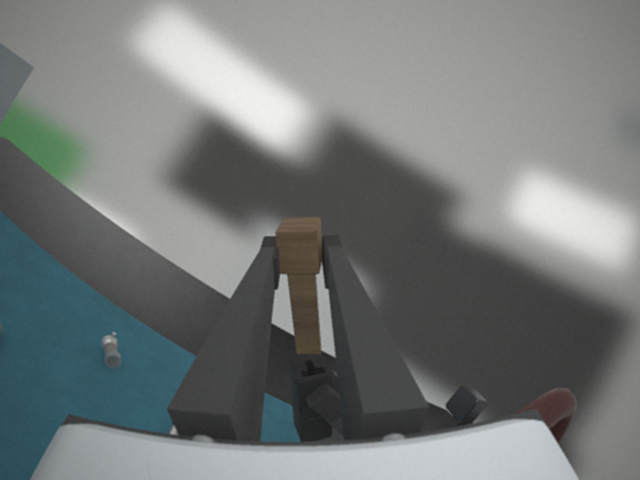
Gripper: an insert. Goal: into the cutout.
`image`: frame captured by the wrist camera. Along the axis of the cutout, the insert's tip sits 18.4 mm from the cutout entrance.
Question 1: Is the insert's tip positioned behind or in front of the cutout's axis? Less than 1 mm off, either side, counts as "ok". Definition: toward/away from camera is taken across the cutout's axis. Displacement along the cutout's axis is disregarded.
In front
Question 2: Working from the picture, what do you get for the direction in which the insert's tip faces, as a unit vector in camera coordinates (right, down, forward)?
[0.06, 0.93, 0.36]
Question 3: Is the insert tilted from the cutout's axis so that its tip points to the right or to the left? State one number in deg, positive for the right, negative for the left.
3
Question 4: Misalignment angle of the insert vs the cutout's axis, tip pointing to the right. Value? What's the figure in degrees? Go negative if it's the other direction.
3
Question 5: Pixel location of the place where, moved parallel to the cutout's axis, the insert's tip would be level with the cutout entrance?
(310, 370)
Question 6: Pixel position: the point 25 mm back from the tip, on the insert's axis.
(306, 311)
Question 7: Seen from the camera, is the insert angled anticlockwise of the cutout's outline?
No
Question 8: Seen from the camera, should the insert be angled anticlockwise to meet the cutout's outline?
Yes
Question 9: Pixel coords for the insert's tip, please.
(310, 346)
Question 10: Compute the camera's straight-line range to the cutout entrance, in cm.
21.3 cm
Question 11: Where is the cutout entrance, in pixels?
(310, 367)
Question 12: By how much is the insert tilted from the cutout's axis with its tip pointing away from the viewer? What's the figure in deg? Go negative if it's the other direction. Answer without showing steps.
1
